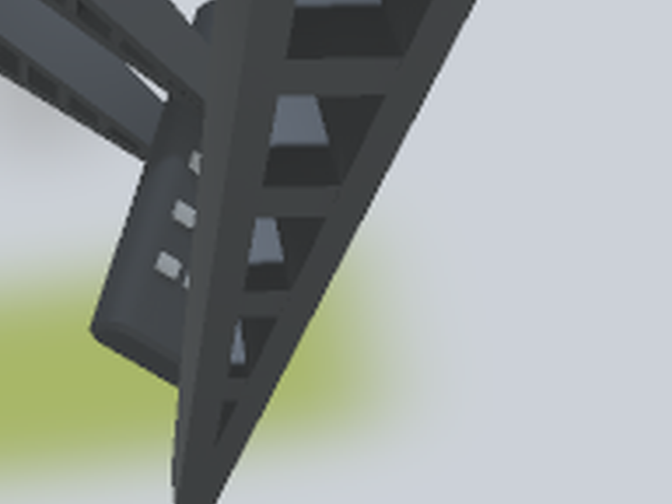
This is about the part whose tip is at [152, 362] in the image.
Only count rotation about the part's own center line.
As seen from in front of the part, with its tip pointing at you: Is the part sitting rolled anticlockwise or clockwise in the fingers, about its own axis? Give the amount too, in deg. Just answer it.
clockwise, 32 deg
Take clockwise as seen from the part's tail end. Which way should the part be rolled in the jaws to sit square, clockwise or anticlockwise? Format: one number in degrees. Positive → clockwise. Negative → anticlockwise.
32
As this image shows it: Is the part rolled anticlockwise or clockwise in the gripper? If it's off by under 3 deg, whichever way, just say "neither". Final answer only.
clockwise
